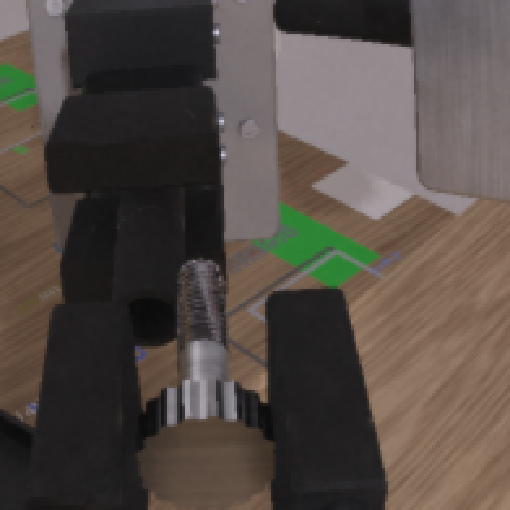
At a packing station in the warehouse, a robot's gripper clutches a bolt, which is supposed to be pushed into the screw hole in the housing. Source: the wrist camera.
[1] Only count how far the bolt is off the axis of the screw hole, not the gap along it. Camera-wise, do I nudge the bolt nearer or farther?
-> farther

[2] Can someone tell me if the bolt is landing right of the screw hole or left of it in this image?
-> It's landing right of it.

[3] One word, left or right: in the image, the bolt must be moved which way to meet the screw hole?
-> left
